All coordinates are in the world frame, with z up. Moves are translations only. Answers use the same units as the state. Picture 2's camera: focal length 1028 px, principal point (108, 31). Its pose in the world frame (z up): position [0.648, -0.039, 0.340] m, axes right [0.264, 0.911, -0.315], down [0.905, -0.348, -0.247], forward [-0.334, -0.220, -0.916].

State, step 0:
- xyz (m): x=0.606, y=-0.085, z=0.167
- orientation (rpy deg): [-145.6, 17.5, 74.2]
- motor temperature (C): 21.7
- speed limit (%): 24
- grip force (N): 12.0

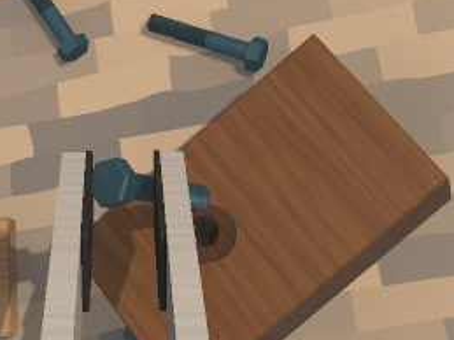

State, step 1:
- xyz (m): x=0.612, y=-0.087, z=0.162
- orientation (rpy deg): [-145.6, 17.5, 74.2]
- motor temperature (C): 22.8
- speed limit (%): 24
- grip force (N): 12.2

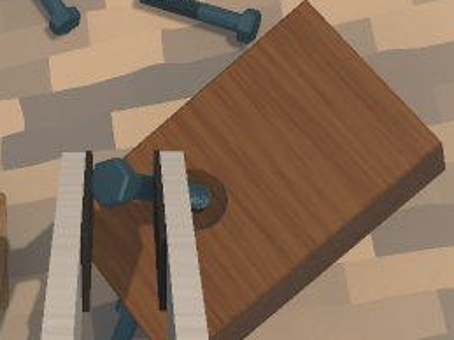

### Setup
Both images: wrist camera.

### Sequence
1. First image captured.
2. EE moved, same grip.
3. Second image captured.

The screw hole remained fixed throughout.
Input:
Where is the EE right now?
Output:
x=0.612, y=-0.087, z=0.162

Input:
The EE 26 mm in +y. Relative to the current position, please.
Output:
x=0.000, y=0.026, z=0.000

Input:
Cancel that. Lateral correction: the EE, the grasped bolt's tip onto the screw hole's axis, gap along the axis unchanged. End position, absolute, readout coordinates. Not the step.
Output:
x=0.611, y=-0.089, z=0.162

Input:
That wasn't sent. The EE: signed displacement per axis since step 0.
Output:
x=0.006, y=-0.002, z=-0.005
